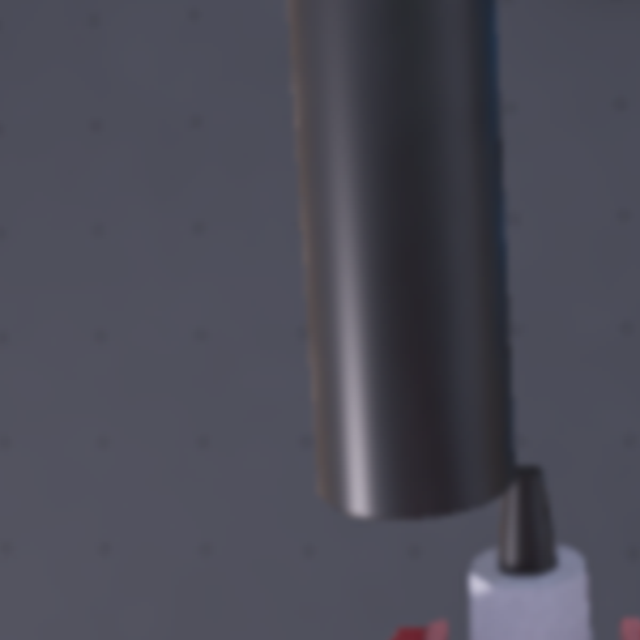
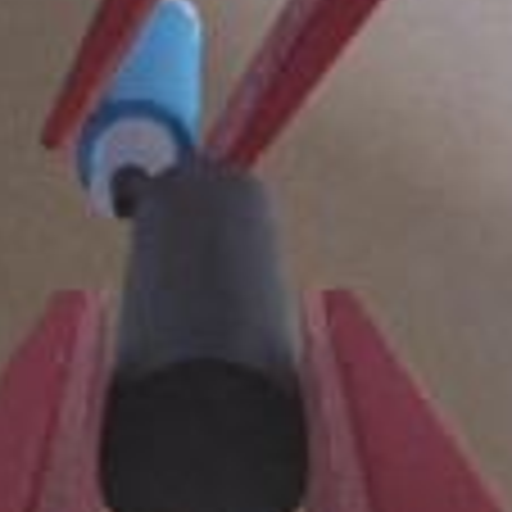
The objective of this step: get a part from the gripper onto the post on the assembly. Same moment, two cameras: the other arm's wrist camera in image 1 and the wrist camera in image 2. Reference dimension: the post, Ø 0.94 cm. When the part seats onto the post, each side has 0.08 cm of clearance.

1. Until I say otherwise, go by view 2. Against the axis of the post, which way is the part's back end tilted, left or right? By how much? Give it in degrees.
0°
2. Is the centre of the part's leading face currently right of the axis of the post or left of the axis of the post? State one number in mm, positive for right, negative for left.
7.8
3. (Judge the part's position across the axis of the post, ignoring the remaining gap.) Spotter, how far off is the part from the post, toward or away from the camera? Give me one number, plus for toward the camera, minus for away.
-1.1 mm
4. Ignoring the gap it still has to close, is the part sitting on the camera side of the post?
No
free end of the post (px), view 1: (524, 471)
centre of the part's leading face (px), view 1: (417, 484)
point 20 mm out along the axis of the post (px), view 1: (513, 201)
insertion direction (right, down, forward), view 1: [0.04, 0.99, 0.15]
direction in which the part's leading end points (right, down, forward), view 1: [0.04, 0.99, 0.15]
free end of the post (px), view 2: (126, 206)
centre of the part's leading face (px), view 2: (204, 224)
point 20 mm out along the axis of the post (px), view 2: (114, 273)
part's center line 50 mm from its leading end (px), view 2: (203, 451)
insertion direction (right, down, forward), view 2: [-0.03, -0.07, 1.00]
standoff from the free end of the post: 0.1 mm
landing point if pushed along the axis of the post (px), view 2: (204, 223)
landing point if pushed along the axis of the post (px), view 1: (418, 486)
